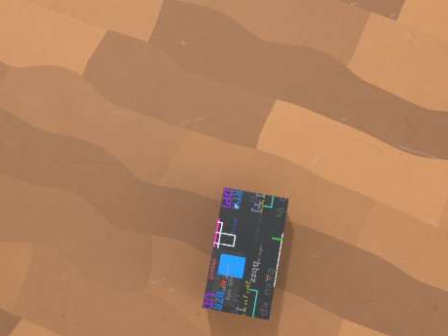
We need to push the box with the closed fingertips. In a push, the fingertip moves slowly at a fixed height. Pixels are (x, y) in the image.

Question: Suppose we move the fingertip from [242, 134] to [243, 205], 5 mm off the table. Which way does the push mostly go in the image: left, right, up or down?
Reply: down

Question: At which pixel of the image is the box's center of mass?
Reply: [245, 251]

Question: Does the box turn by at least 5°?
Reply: No.
